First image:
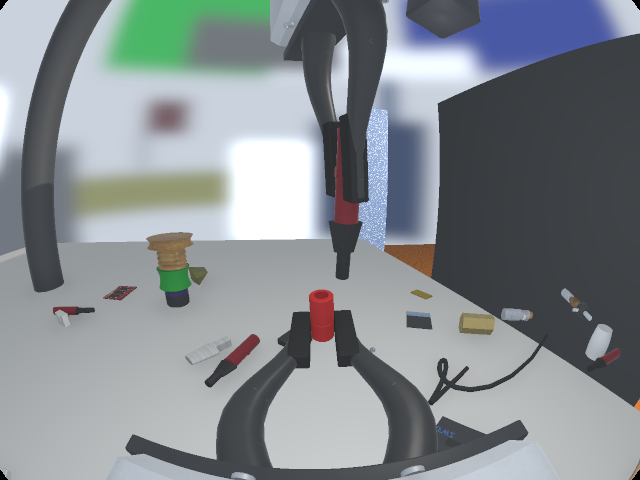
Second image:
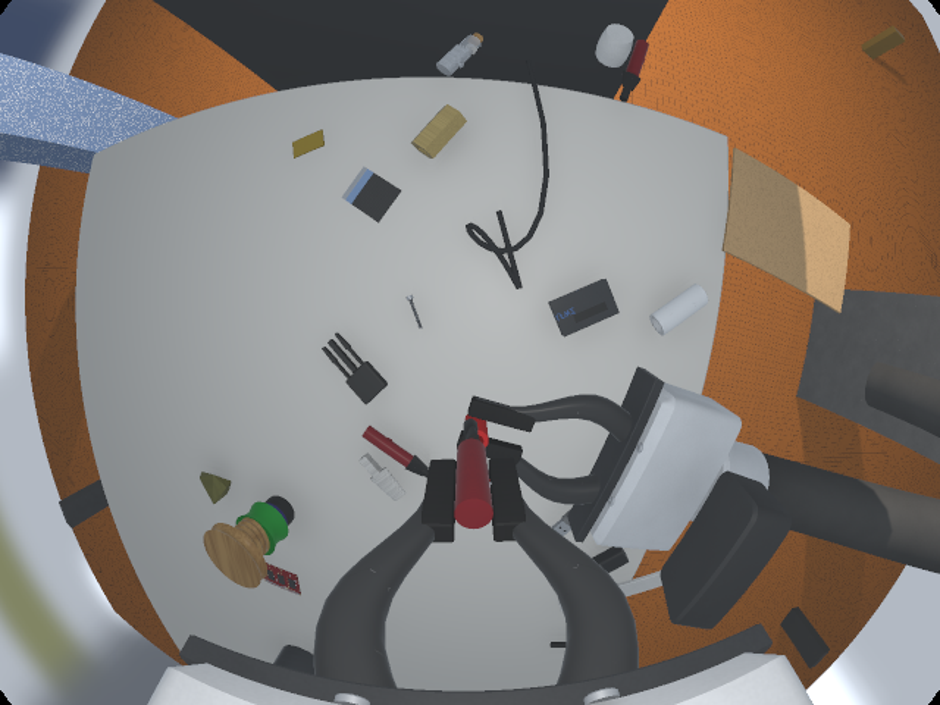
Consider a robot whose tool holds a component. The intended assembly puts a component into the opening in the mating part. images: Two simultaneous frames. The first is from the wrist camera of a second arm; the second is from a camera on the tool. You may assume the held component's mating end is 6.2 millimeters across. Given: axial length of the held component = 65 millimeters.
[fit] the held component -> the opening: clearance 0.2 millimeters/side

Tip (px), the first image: (342, 277)
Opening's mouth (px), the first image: (321, 295)
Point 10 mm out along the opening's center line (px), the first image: (320, 275)
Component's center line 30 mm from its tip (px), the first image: (346, 212)
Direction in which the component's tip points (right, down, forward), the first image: [-0.03, 0.96, 0.29]
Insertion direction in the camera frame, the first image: [0.03, 0.95, 0.31]
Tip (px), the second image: (470, 424)
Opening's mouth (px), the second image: (476, 441)
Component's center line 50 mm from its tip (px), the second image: (472, 485)
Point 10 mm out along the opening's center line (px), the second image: (477, 452)
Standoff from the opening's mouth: 6 mm
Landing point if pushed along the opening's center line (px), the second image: (470, 419)
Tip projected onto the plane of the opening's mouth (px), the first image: (342, 287)
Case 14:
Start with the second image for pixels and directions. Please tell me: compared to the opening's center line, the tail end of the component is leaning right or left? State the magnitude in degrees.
0 degrees
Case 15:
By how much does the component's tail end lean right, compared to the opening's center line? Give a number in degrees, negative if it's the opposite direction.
0
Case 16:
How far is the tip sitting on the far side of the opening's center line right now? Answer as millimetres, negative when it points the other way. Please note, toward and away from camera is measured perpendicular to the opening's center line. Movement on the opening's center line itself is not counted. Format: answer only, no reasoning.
-11
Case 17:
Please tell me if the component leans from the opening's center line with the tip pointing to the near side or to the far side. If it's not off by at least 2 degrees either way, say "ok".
Far side
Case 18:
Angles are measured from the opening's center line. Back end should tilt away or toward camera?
away
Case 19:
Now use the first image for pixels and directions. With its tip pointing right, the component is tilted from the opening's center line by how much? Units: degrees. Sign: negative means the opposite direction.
-4
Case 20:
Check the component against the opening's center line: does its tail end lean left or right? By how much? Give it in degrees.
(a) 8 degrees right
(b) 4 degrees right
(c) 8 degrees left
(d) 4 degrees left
b
